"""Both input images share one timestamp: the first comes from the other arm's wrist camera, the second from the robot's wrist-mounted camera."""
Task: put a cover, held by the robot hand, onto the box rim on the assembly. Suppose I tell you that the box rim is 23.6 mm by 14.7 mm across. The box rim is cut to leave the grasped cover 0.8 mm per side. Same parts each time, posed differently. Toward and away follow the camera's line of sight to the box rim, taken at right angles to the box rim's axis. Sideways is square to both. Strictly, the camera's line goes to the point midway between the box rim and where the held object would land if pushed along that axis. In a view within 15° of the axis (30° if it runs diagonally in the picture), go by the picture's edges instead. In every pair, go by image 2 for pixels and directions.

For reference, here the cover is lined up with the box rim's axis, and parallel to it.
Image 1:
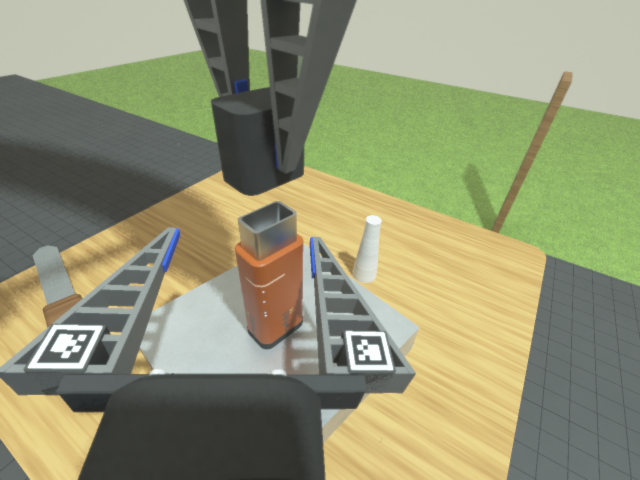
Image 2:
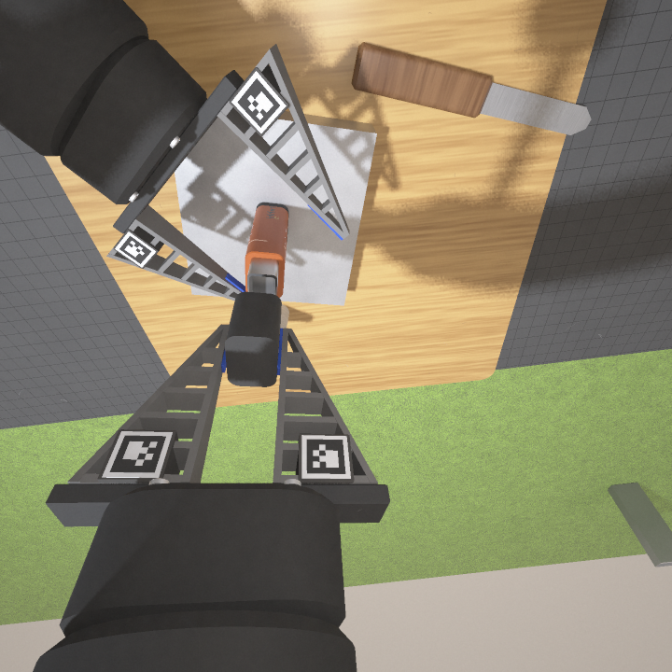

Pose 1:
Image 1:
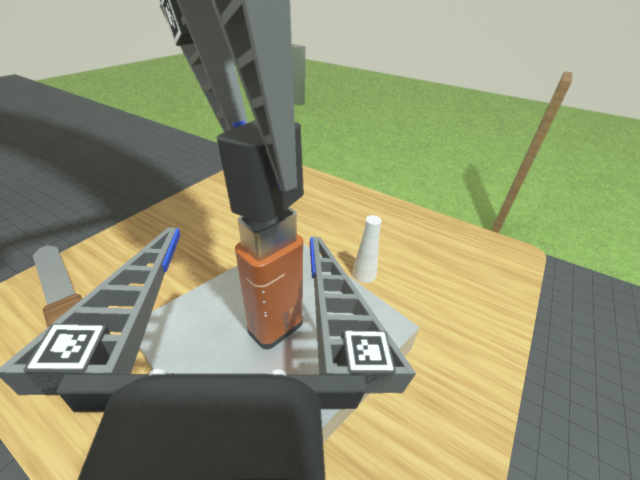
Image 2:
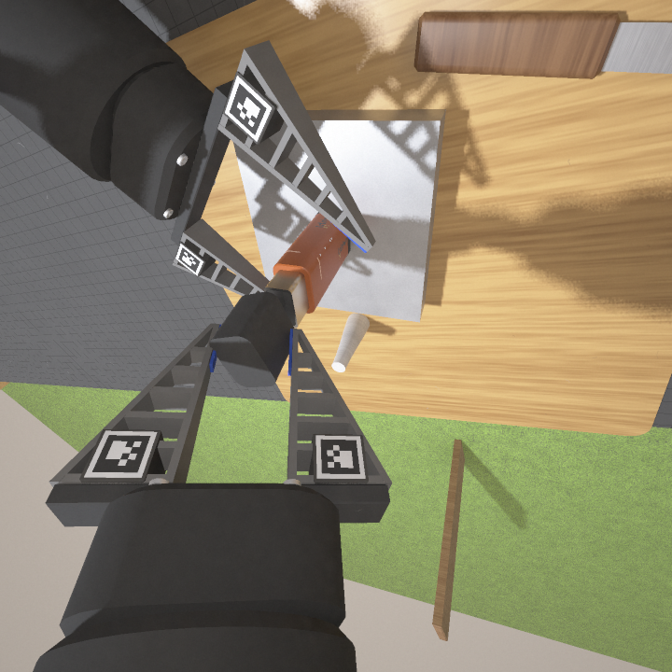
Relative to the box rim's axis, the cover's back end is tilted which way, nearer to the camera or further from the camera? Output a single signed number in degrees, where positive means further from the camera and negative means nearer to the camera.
-3
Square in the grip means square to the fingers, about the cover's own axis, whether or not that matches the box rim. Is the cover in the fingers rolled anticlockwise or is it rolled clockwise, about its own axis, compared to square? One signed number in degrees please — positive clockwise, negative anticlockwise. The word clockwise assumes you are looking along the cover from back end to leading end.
-29
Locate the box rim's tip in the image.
[281, 308]
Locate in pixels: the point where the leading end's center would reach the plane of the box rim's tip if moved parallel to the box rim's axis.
[277, 307]

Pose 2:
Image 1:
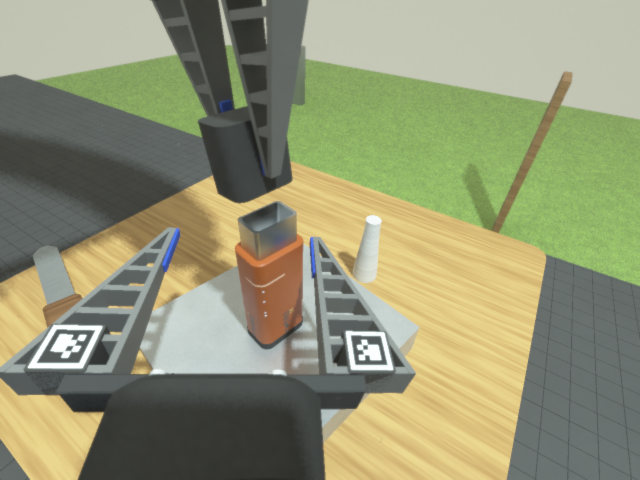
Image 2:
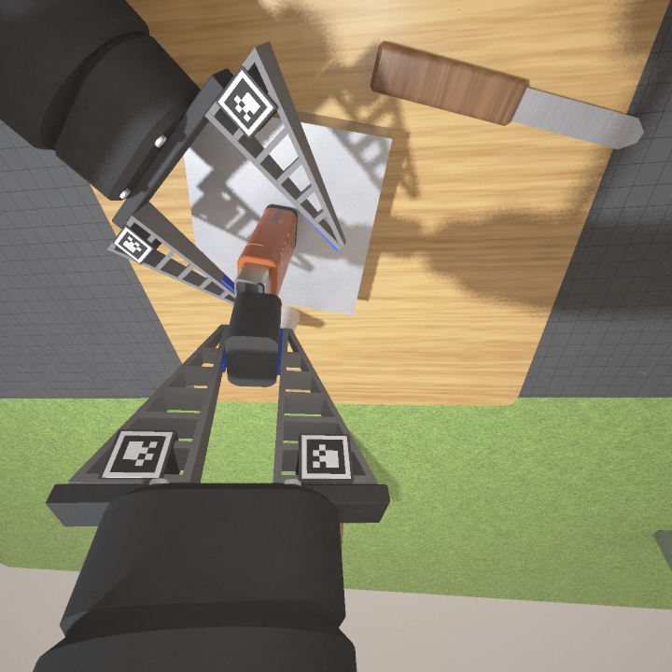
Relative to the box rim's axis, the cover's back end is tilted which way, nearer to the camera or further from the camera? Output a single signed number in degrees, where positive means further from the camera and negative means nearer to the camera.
-4
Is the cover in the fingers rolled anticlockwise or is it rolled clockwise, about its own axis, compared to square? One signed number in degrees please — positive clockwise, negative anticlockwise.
0
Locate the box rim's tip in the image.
[249, 300]
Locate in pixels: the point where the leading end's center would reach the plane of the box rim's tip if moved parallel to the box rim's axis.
[264, 302]

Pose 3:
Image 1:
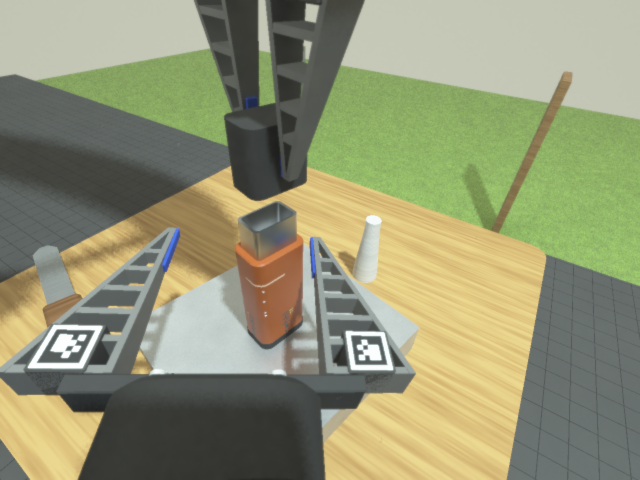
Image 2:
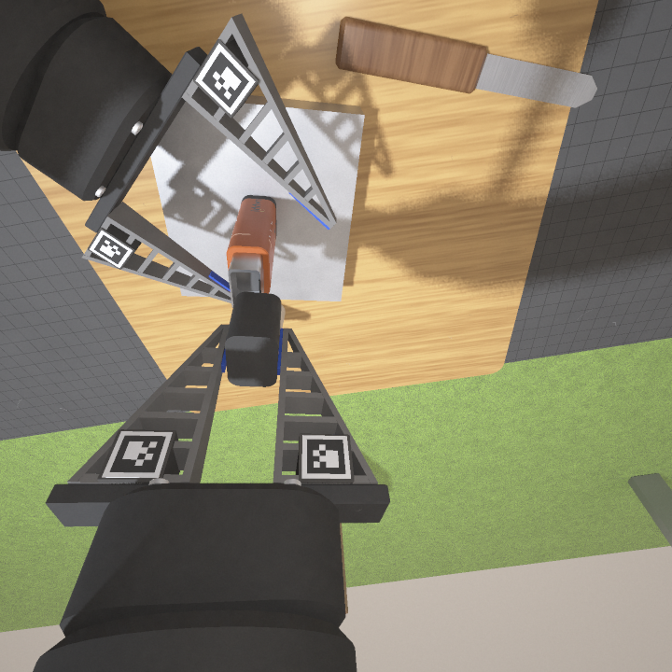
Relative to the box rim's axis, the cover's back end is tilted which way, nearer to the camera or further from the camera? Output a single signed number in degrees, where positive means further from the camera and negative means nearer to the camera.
0
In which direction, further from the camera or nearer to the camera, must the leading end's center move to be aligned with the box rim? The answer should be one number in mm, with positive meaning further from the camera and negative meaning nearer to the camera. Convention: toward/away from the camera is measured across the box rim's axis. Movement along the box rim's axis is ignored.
-6.4
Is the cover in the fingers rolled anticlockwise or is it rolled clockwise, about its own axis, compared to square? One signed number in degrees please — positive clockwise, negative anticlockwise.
0
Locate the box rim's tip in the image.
[245, 290]
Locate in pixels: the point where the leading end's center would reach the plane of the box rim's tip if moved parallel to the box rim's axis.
[260, 304]

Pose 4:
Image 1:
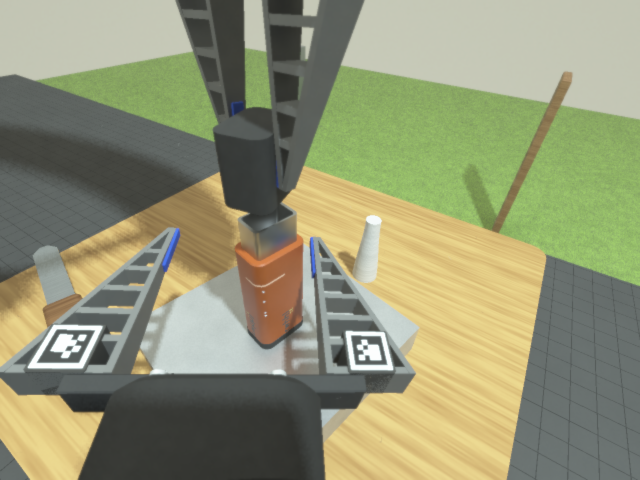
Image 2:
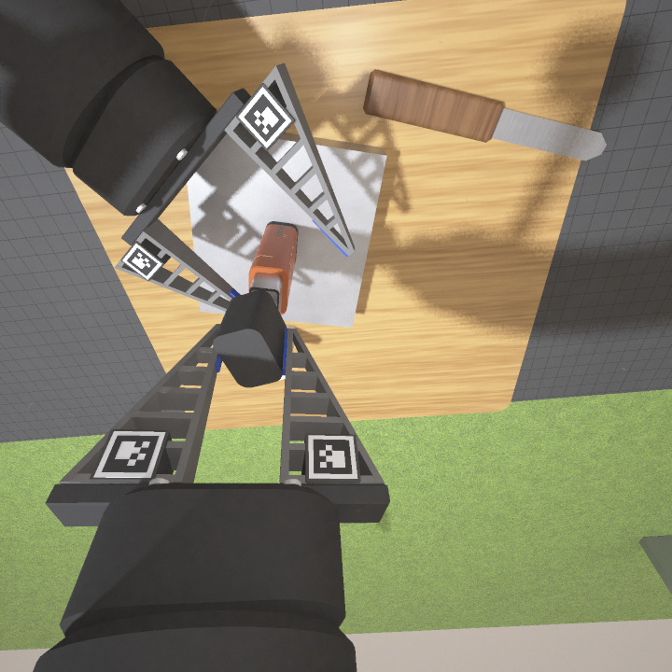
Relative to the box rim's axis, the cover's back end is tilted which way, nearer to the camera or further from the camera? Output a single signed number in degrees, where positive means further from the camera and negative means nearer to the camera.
0
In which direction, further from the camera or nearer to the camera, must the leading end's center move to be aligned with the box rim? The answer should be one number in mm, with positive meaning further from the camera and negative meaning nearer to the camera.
2.0
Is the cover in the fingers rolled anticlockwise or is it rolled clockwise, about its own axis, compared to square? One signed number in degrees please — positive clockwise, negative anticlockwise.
-25
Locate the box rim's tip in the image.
[263, 308]
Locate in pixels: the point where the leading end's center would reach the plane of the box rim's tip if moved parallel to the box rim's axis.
[263, 304]
